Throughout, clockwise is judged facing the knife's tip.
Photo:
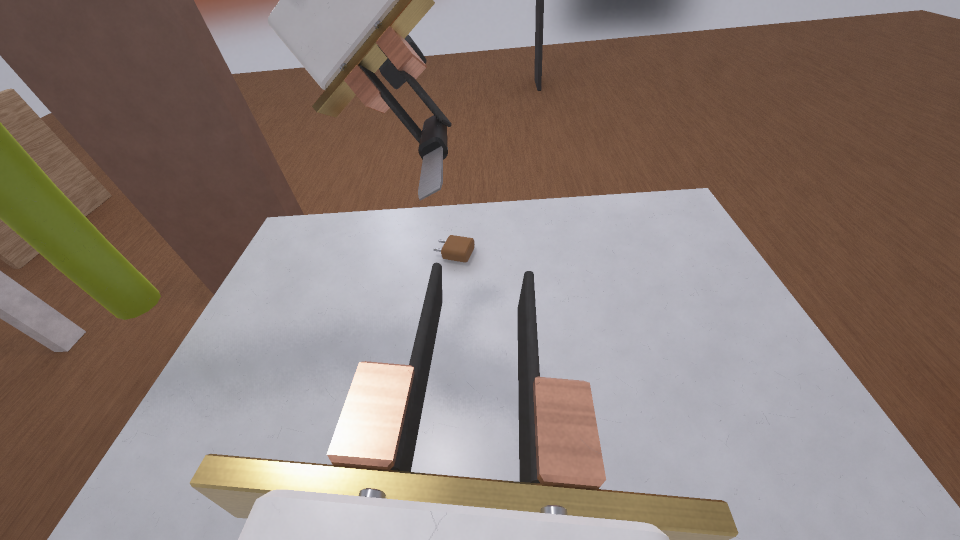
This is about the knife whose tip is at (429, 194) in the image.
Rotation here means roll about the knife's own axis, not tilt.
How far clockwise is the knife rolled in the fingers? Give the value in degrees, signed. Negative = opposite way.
14
